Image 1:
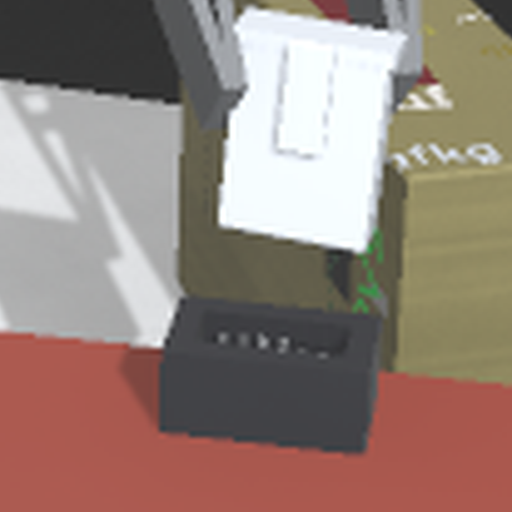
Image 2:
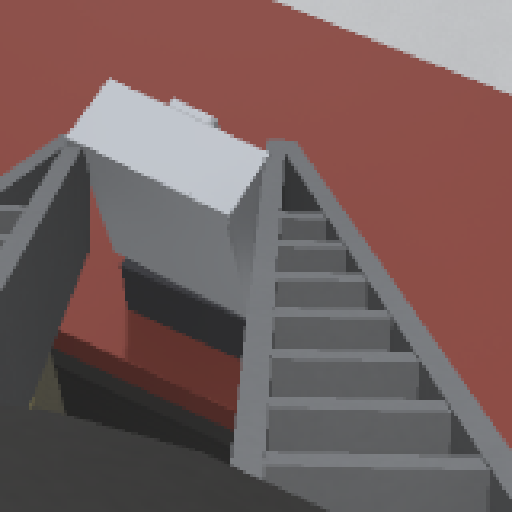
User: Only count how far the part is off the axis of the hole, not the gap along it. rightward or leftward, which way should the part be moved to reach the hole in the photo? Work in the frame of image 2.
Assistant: rightward
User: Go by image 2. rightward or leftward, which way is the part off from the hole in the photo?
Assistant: leftward
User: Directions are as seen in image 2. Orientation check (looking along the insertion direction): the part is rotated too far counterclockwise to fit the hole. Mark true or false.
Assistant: False
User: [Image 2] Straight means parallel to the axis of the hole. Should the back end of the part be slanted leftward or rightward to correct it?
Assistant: It should be slanted rightward.
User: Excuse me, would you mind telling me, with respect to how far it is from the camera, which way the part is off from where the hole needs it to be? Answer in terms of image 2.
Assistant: Too near the camera
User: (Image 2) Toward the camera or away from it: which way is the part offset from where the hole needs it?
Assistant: Toward
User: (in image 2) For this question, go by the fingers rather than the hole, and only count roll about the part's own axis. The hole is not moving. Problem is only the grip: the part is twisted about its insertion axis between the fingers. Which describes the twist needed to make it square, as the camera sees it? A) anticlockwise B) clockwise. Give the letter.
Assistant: A
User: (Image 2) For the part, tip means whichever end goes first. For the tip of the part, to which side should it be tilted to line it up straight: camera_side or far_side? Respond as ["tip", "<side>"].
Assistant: ["tip", "camera_side"]
